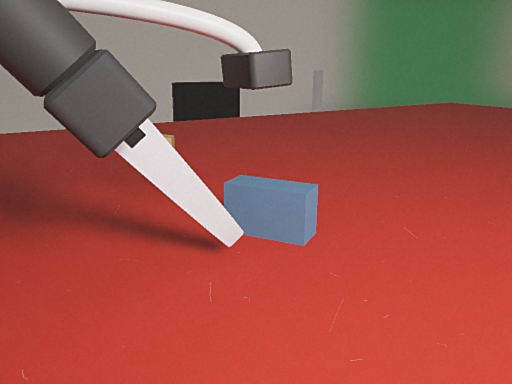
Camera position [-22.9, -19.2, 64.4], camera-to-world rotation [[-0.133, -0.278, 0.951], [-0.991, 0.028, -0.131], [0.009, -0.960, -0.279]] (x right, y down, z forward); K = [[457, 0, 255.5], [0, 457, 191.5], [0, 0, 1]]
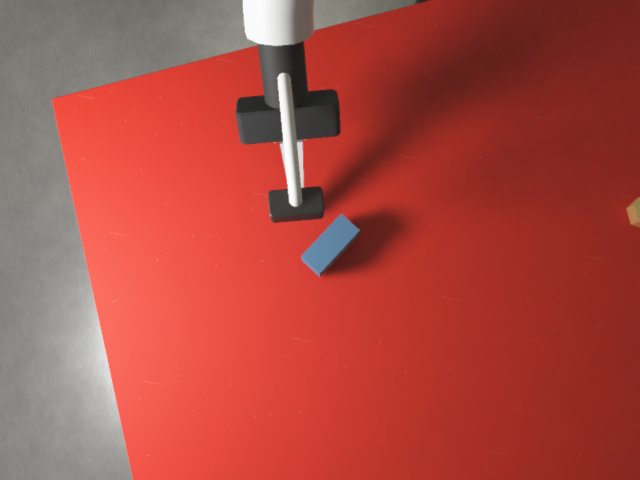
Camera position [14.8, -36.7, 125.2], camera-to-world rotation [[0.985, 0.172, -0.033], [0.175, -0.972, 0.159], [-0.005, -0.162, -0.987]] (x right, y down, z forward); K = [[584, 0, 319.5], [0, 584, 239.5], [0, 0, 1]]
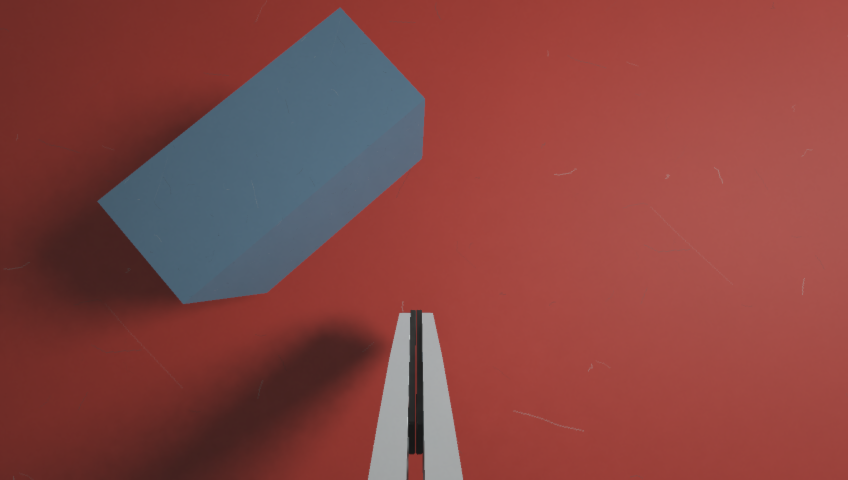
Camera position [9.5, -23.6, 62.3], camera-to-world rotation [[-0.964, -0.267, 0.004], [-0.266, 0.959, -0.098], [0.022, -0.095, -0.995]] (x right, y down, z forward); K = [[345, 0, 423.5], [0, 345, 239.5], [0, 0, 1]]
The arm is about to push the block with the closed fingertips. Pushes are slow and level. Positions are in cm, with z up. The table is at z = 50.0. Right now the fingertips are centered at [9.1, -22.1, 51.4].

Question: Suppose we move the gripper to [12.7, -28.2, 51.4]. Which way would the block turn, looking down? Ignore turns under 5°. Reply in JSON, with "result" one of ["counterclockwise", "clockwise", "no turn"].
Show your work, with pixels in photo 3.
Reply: The push goes from [416, 326] to [360, 112].
In photo 3, it goes mostly up.
The center of mass is at [297, 174]. Projected to the push's height, it's at [305, 181].
The push's line passes right of the center of mass.
Pushing up, right of the center of mass, turns it counterclockwise.
Answer: {"result": "counterclockwise"}

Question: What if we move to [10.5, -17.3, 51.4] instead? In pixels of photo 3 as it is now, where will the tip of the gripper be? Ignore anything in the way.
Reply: [324, 472]
